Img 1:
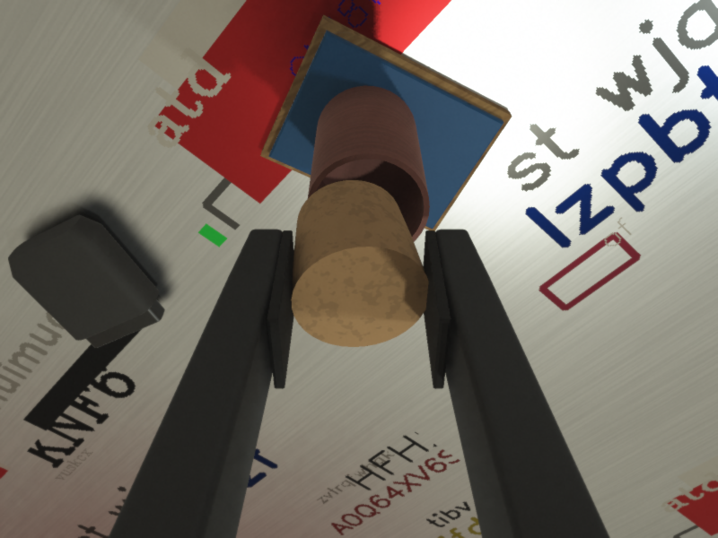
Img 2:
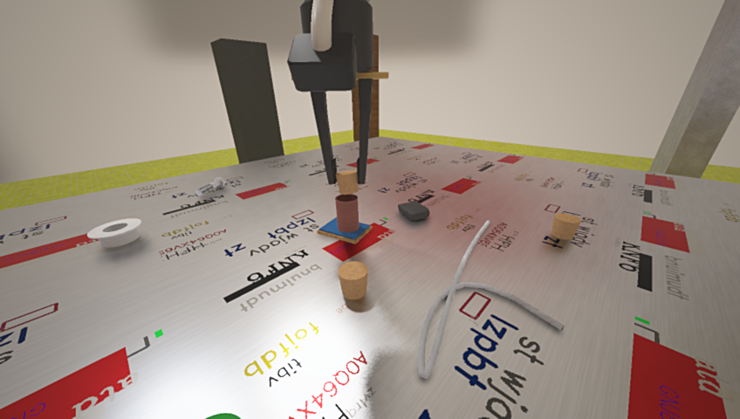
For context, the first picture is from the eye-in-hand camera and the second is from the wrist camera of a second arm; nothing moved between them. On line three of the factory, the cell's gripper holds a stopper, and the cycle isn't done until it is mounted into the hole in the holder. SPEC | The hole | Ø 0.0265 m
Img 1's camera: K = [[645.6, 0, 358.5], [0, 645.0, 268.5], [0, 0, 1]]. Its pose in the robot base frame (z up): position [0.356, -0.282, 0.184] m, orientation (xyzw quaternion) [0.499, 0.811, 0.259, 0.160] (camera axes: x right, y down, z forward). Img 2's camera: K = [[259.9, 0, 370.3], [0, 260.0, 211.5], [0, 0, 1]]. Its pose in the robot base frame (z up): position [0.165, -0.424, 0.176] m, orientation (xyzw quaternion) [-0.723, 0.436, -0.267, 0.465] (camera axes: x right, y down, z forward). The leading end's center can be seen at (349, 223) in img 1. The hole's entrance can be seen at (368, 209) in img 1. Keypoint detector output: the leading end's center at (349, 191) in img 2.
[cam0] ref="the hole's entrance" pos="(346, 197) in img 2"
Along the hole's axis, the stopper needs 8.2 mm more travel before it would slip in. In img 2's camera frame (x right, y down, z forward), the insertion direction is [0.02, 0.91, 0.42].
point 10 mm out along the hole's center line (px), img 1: (368, 232)
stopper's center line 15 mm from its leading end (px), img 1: (356, 267)
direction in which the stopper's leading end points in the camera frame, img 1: [-0.11, -0.66, 0.74]
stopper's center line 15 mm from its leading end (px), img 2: (347, 180)
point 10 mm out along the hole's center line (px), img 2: (346, 190)
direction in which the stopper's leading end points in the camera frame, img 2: [0.13, 0.94, 0.32]
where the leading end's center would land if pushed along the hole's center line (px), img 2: (349, 197)
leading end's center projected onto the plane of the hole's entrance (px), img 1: (349, 205)
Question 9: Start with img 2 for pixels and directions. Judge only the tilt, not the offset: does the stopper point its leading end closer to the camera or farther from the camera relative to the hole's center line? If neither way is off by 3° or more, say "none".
closer
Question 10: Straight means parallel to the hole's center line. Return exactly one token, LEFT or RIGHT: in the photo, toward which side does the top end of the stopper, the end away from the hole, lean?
LEFT
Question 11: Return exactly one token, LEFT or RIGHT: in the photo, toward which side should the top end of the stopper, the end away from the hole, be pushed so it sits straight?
RIGHT
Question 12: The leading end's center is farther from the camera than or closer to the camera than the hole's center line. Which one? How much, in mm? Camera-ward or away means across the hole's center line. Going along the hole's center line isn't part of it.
1.7 mm closer
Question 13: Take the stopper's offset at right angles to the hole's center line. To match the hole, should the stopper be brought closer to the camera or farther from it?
Farther
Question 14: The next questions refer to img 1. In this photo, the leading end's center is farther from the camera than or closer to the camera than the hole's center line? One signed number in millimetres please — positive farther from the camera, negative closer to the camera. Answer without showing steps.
-1.1
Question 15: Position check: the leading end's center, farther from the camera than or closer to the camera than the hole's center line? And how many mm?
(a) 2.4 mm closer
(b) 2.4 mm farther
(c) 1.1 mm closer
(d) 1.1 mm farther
c
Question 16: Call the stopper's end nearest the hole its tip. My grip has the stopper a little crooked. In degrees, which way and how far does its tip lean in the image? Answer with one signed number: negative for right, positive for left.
6°
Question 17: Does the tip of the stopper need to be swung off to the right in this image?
Yes.
